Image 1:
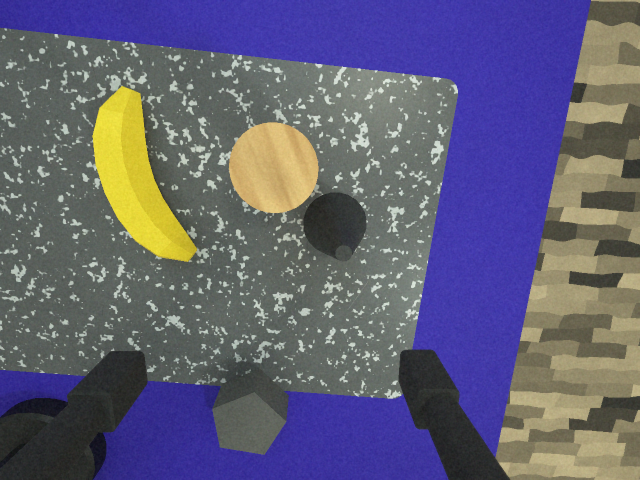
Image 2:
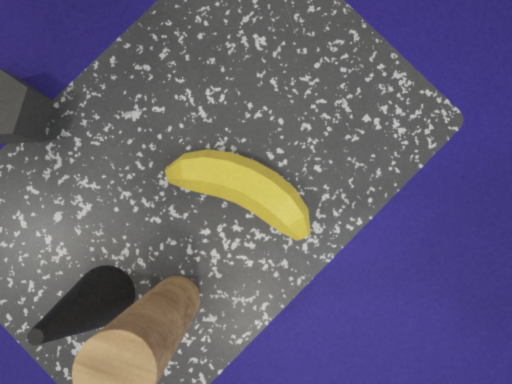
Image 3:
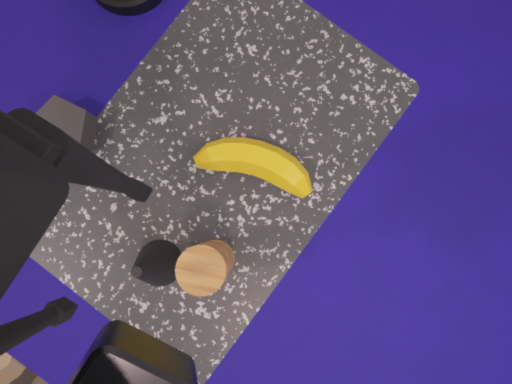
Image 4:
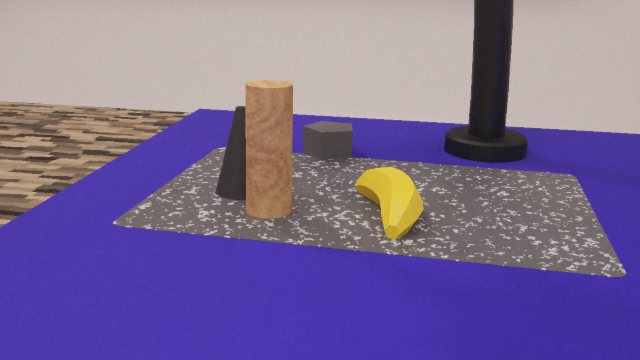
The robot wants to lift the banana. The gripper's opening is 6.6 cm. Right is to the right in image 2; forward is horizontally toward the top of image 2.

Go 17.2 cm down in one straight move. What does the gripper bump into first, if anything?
The cone
